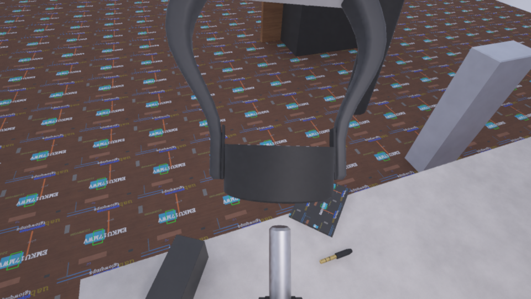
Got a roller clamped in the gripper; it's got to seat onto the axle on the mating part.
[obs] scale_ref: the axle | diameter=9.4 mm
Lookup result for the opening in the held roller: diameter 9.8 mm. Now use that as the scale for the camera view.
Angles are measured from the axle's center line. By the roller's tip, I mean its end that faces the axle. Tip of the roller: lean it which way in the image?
Right

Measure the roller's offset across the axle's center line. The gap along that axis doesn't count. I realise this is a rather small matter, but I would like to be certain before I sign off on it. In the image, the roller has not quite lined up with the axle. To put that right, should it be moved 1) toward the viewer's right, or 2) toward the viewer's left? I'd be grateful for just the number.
1

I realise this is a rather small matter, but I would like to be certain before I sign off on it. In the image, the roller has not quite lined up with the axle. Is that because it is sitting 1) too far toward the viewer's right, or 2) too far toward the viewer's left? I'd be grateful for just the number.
2

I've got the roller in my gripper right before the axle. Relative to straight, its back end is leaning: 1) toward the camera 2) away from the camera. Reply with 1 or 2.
1
